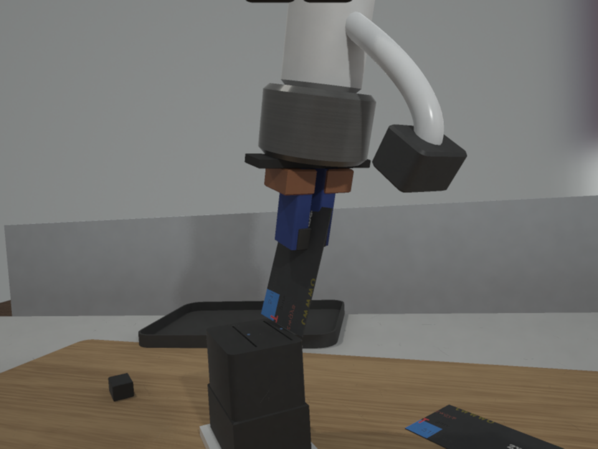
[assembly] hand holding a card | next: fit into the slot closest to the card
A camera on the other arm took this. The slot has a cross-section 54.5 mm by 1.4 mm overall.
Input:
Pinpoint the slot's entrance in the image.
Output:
(276, 329)
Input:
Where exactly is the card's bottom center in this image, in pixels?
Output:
(280, 324)
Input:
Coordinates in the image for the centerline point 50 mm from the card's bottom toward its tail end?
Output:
(296, 255)
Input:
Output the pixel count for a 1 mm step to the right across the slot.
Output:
1.4
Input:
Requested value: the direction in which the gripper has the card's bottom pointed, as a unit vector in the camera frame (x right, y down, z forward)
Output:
[-0.23, 0.97, -0.02]
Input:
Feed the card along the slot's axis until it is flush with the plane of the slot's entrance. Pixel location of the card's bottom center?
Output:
(280, 329)
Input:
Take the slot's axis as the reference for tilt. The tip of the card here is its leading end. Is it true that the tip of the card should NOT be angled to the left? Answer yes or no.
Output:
yes
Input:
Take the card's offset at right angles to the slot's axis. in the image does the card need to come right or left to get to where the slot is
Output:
left
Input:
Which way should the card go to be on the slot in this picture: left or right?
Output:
left
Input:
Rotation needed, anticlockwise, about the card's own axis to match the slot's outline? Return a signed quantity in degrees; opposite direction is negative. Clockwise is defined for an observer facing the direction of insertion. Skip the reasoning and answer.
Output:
-11
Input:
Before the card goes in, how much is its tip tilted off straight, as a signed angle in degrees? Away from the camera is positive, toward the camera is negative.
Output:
-3°
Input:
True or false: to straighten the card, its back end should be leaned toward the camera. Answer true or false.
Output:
true
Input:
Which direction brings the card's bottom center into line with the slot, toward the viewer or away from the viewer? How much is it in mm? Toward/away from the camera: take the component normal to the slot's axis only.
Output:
Can't tell exactly from this view: probably between 6.0 mm toward and 5.0 mm away. I'd look again from closer, or from another side.
